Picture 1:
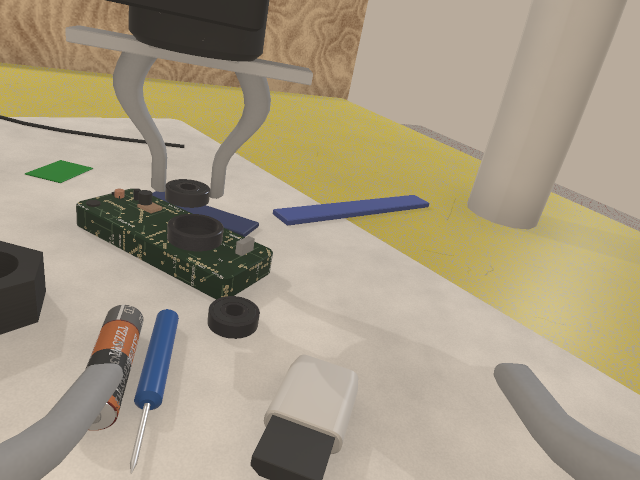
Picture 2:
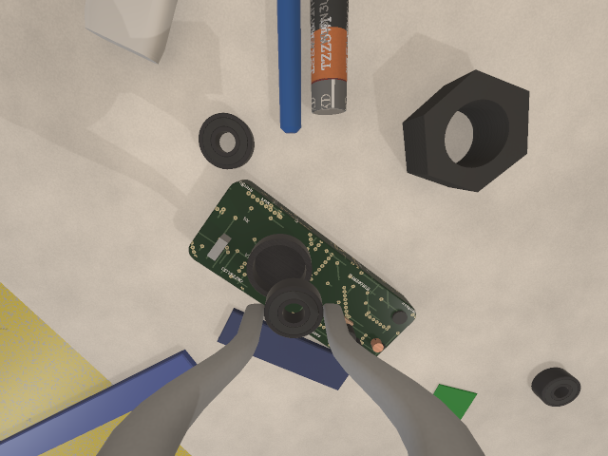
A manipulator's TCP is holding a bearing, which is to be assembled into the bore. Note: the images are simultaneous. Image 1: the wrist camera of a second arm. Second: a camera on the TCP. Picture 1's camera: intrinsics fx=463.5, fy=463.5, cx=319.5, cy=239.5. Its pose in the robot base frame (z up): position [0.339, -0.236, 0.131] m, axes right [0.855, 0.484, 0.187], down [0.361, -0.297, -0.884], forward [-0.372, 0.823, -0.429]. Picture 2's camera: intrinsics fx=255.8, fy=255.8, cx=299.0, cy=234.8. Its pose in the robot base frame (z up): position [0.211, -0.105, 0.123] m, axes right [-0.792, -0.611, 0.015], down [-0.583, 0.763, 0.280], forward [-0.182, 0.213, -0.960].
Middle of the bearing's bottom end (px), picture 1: (187, 199)
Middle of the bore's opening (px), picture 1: (196, 224)
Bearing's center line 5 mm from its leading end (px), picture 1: (187, 190)
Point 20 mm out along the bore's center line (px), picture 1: (199, 189)
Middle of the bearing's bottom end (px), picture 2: (293, 303)
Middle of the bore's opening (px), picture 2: (279, 270)
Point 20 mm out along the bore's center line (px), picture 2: (275, 293)
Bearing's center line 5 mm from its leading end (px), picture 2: (293, 310)
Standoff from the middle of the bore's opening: 9.8 mm
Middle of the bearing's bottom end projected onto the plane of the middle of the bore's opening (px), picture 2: (293, 291)
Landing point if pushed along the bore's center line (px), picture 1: (186, 215)
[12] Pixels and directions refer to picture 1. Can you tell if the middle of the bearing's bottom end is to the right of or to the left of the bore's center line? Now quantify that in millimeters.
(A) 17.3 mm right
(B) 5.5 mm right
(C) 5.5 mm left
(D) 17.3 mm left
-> C
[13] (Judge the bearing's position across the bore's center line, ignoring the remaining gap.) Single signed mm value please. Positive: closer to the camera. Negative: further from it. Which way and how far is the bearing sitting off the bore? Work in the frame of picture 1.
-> -10.6
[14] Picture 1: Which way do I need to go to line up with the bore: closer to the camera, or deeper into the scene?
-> Closer to the camera.
